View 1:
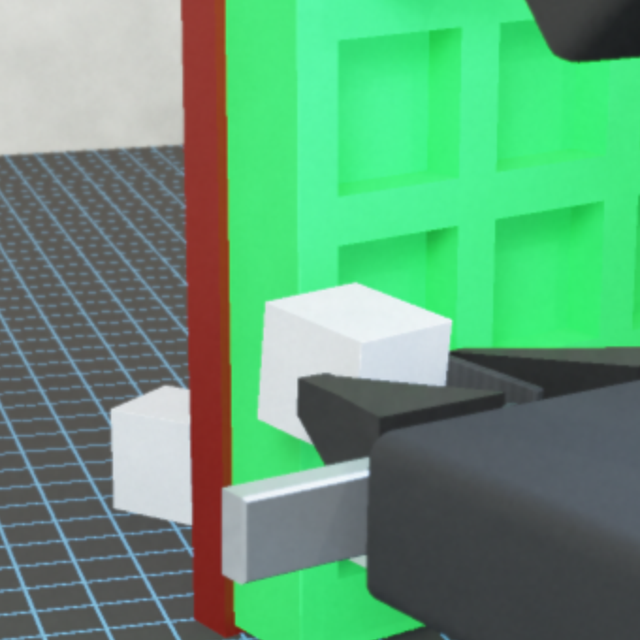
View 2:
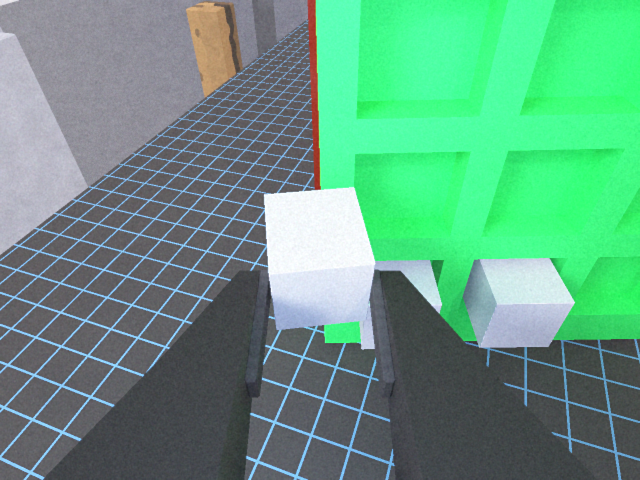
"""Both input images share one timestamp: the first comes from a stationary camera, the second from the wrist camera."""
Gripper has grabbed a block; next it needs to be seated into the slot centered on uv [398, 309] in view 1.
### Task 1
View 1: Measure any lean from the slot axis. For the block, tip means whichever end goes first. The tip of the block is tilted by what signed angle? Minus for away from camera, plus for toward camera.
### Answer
+9°

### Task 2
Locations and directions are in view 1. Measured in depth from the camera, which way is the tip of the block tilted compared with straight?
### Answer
Toward the camera

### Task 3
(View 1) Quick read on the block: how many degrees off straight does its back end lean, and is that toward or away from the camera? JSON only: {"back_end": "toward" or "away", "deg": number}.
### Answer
{"back_end": "away", "deg": 9}

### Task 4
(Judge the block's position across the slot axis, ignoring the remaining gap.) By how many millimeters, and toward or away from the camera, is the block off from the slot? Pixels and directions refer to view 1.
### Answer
22.9 mm toward the camera.

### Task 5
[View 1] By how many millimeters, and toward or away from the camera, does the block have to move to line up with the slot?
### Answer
22.9 mm away from the camera.

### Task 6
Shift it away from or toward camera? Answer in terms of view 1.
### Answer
Away

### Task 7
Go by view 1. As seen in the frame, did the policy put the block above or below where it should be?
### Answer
Below

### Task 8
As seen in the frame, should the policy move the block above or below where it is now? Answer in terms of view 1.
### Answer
Above

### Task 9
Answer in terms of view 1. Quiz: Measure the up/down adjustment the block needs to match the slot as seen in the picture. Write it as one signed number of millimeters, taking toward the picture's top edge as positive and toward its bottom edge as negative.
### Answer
+13.1 mm

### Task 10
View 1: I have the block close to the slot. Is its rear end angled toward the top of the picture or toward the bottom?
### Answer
Bottom

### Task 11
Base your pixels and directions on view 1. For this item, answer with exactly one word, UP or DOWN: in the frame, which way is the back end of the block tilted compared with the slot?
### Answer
DOWN

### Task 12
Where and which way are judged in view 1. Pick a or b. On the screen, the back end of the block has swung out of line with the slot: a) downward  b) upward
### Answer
a
